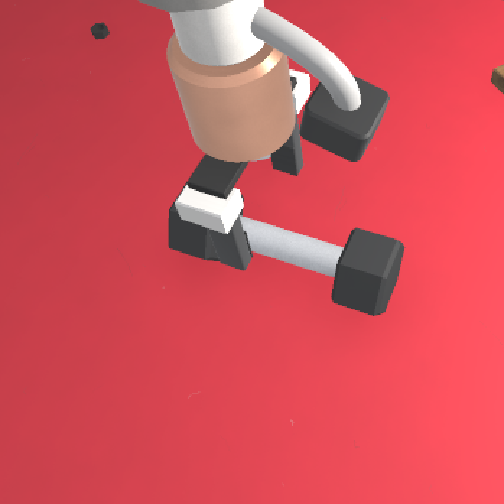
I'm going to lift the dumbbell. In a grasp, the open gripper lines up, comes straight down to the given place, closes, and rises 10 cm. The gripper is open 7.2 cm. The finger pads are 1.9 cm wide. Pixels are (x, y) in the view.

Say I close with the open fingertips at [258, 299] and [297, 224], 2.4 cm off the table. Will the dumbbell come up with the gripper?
Yes
